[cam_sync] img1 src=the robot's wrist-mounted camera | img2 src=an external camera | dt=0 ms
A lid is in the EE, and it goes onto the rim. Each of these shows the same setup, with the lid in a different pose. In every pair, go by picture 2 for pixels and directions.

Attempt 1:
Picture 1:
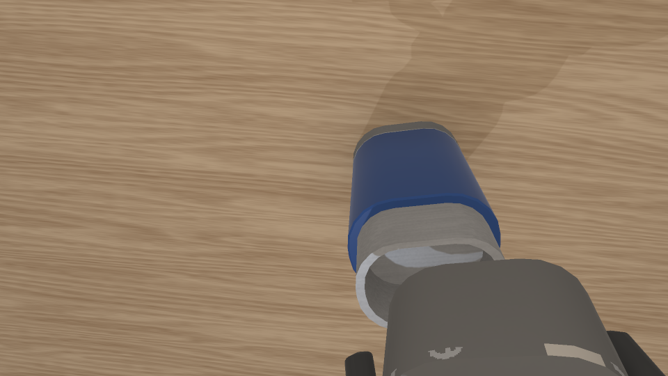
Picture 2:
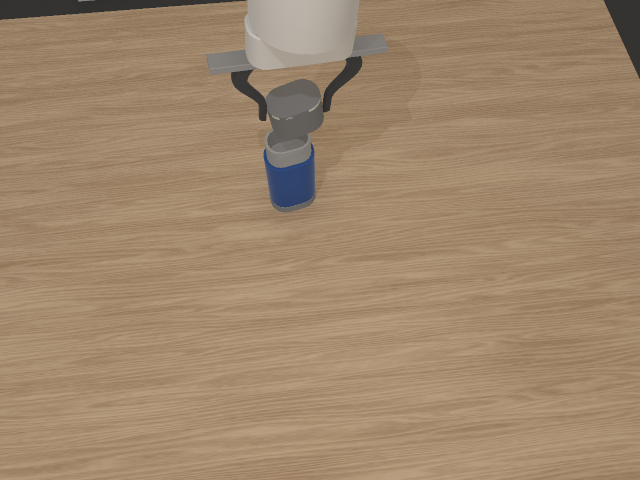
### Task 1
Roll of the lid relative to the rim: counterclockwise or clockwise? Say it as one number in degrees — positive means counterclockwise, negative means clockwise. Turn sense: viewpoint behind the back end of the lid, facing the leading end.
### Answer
3
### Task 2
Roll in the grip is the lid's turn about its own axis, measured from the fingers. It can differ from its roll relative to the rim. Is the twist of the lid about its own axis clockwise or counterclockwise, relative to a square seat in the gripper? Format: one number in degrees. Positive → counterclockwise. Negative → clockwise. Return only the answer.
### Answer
7
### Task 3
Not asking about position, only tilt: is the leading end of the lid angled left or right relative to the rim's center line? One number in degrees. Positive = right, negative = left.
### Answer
5
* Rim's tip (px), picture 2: (287, 138)
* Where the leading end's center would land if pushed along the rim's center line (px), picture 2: (298, 133)

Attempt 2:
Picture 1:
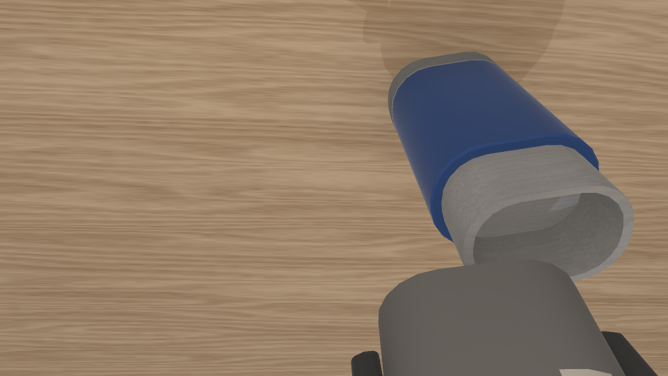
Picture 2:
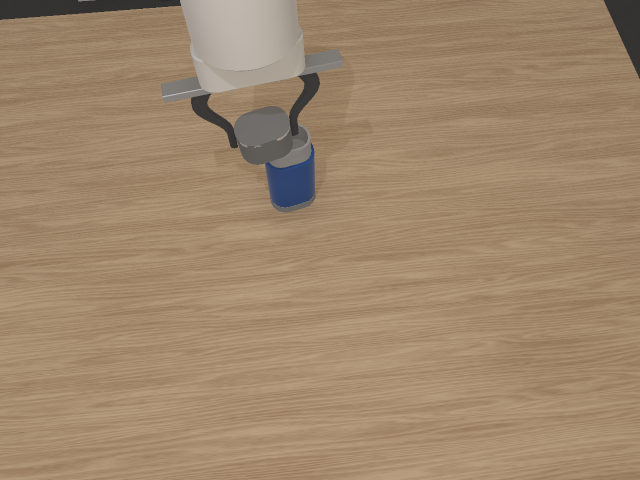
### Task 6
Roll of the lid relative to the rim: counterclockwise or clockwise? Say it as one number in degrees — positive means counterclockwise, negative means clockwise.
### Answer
1
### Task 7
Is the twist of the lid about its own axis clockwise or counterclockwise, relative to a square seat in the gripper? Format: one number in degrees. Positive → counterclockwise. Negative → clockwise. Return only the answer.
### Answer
6
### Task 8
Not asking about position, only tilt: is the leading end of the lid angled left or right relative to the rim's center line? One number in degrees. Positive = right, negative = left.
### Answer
3
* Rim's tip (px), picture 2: (287, 138)
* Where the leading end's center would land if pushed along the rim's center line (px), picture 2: (267, 153)

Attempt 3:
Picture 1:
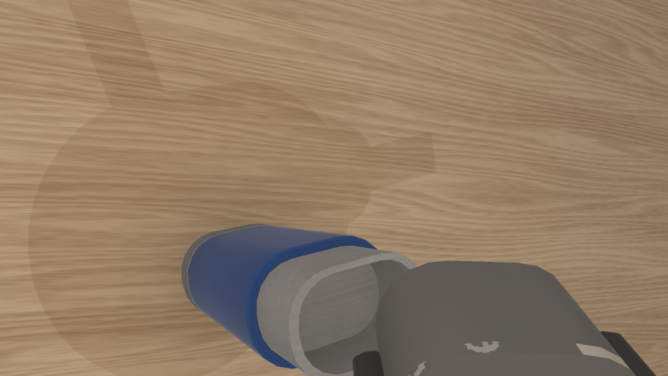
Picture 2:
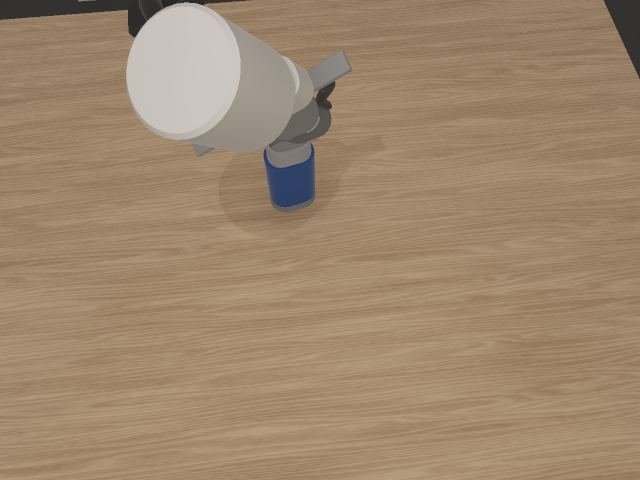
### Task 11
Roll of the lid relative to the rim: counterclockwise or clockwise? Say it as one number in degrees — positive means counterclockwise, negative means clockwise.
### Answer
-7
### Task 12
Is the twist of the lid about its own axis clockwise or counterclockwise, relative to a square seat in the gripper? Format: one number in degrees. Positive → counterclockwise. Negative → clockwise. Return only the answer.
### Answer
-7
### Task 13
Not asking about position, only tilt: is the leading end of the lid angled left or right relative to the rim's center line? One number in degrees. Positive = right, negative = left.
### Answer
22
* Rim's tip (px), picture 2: (287, 138)
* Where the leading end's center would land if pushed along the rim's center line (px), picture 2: (307, 135)

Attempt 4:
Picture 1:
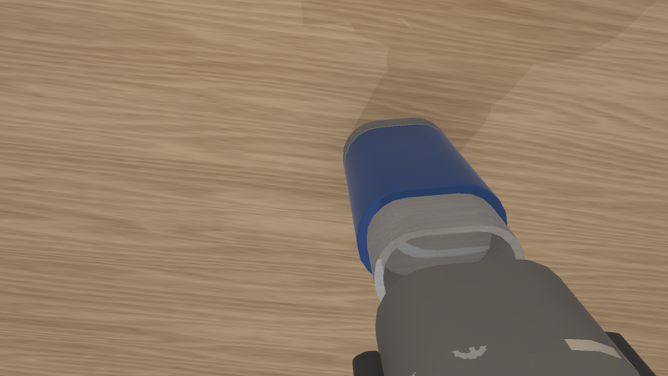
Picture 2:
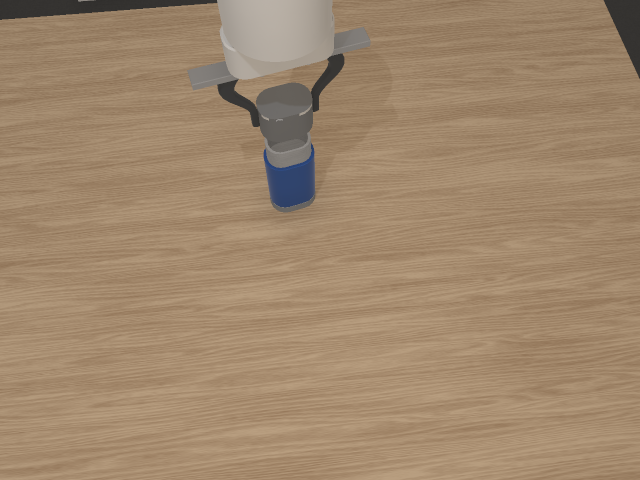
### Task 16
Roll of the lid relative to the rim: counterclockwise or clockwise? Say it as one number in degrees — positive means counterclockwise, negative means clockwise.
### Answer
0
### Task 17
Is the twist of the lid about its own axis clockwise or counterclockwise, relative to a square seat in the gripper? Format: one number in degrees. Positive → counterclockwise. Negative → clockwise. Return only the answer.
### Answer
0
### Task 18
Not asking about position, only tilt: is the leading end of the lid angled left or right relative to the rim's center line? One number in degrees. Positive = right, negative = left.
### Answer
0
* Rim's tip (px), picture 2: (287, 138)
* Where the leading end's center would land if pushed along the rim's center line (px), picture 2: (287, 138)
